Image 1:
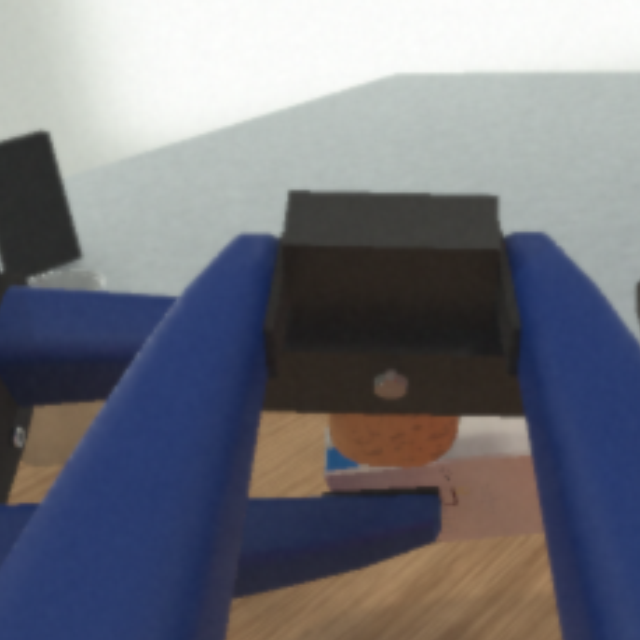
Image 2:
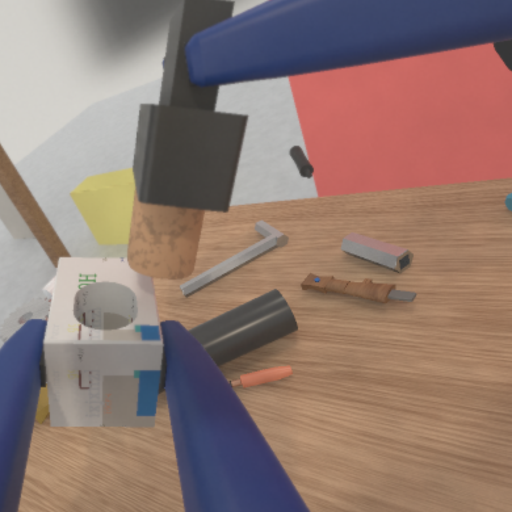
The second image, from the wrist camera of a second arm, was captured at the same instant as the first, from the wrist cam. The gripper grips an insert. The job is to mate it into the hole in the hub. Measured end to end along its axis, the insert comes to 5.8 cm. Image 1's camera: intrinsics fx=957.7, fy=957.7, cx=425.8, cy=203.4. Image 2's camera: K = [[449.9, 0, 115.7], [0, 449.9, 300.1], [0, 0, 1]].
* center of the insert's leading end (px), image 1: (393, 423)
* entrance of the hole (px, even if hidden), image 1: (409, 398)
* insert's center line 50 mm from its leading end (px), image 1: (392, 257)
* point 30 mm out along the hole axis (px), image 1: (380, 306)
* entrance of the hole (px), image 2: (105, 304)
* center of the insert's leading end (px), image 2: (159, 264)
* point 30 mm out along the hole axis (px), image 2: (106, 205)
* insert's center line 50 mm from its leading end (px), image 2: (191, 55)
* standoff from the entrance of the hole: 13.8 mm
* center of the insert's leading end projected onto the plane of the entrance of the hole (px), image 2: (155, 305)
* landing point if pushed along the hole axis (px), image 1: (406, 462)
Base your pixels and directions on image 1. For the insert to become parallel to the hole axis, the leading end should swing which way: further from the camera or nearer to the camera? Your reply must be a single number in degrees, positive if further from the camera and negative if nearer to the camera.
-8
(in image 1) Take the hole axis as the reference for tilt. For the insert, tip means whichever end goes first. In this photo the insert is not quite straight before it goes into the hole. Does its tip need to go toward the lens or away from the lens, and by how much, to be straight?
Toward the lens, 8°
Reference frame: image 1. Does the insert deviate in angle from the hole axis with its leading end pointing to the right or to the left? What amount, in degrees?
left, 9°
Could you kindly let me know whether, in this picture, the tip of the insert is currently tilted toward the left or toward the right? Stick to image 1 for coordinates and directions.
The tip is tilted toward the left.
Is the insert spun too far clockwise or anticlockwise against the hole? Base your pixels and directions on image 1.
clockwise
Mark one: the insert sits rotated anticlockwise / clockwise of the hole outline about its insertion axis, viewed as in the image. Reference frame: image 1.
clockwise
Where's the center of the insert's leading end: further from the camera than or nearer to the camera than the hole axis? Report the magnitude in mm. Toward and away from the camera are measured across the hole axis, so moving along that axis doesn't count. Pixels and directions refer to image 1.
nearer, 13.7 mm
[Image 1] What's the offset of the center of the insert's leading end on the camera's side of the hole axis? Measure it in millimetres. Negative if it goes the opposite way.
13.7
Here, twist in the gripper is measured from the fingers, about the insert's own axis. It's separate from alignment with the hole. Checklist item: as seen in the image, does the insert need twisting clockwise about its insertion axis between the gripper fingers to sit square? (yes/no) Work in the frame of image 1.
No
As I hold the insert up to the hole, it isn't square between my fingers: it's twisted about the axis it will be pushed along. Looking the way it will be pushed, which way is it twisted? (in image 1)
Clockwise
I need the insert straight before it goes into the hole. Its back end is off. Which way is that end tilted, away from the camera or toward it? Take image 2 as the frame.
Away from the camera.
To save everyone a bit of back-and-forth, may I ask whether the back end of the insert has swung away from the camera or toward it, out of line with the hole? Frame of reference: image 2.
Away
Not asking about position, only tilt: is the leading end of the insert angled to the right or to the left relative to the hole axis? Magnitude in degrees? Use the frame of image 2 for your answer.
left, 4°
